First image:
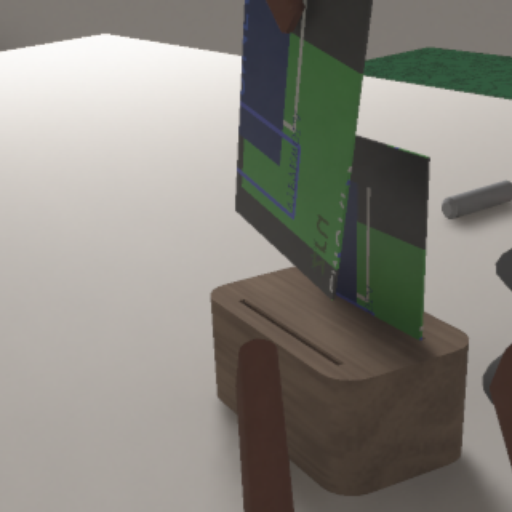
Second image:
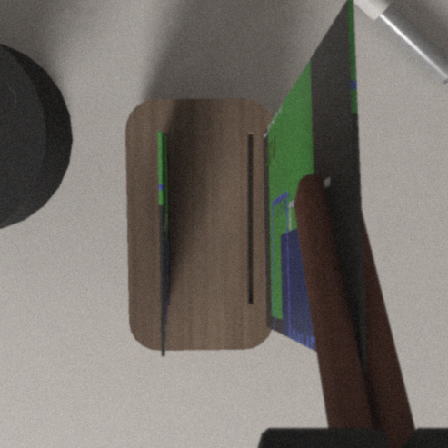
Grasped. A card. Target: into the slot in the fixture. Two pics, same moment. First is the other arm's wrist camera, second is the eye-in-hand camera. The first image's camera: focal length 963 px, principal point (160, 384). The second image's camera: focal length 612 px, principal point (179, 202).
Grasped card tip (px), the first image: (281, 252)
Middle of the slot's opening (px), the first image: (287, 329)
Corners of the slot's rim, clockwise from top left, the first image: (241, 302), (245, 300), (340, 362), (336, 363)
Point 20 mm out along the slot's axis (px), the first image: (285, 266)
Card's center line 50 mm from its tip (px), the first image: (295, 79)
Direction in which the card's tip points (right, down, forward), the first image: [0.01, 0.78, 0.63]
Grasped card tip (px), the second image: (266, 228)
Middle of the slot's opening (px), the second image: (251, 219)
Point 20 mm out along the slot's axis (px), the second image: (259, 227)
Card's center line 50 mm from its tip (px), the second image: (303, 208)
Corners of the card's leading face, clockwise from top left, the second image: (262, 139), (265, 139), (269, 321), (266, 321)
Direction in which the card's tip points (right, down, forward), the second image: [-0.01, 0.12, 0.99]
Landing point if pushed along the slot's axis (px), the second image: (255, 218)
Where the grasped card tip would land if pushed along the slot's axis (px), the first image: (283, 331)

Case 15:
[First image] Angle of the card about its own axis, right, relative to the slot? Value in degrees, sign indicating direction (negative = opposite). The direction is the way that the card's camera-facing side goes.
-1

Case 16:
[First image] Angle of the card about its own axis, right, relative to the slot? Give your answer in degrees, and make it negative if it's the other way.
-1

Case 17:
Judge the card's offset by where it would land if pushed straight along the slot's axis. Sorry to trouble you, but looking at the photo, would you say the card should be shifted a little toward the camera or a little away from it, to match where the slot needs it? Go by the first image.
away

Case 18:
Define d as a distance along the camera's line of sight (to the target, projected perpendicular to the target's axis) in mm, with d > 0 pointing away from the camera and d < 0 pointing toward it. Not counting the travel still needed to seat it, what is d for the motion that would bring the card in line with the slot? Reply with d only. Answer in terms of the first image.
0.8

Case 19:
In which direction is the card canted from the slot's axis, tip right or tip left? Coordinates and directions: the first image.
Left

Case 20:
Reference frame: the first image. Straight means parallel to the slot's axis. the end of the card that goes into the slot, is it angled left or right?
left

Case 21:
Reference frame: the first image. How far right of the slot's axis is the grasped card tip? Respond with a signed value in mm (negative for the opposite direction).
-1.1

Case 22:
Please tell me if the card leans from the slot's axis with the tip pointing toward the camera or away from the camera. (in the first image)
Away

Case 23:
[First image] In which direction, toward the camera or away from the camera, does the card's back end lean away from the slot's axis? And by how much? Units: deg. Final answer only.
Toward, 11°

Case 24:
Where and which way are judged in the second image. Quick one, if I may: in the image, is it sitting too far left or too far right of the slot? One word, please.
right

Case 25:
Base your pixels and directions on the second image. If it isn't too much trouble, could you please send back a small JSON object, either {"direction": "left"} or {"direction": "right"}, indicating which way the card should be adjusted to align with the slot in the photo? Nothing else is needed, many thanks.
{"direction": "left"}
